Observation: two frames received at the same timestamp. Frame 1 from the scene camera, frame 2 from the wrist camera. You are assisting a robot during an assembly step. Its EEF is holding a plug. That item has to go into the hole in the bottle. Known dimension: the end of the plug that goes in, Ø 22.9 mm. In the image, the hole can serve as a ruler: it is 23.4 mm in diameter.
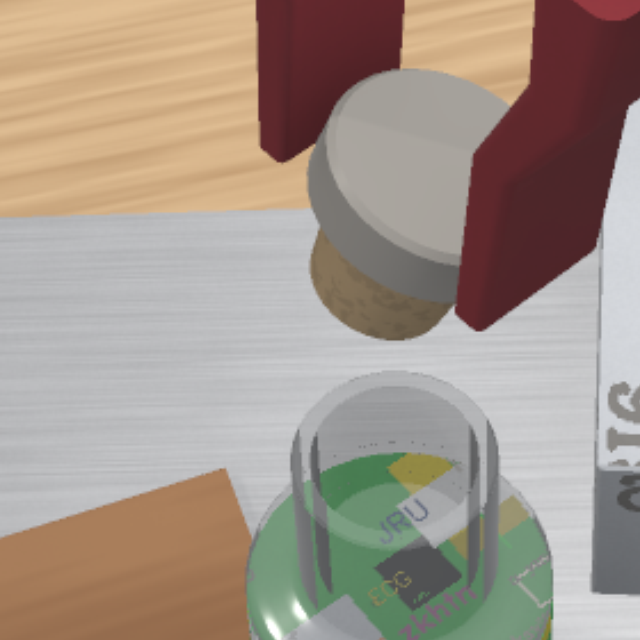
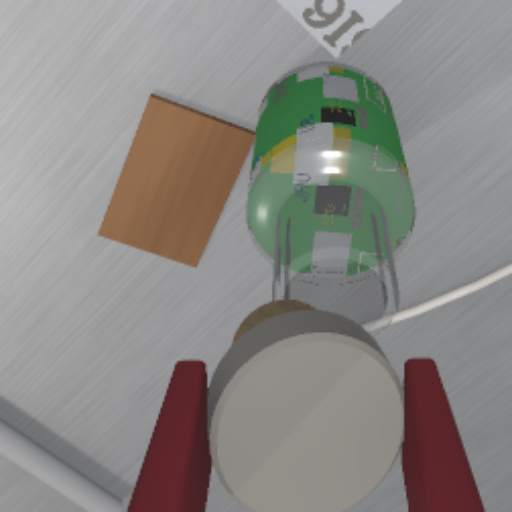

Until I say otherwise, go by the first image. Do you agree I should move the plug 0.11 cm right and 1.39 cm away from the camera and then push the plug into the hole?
No. That move goes the wrong way. Tilt the plug's tail end 20° left, pivoting on its leading end. Move the plug 0.11 cm right and 1.39 cm towards the camera. Then guide it straight in.
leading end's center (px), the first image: [379, 279]
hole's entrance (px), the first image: [394, 457]
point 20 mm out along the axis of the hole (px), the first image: [391, 376]
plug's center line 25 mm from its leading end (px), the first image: [441, 168]
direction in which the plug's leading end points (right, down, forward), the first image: [-0.33, 0.63, 0.70]
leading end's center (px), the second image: [282, 348]
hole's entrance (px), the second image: [335, 300]
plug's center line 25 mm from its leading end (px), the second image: [310, 426]
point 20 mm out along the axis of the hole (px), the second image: [339, 370]
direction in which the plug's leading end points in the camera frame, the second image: [-0.20, -0.13, 0.97]
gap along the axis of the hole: 2.26 cm
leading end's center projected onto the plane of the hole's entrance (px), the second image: [285, 271]
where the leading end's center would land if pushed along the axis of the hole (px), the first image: [383, 372]
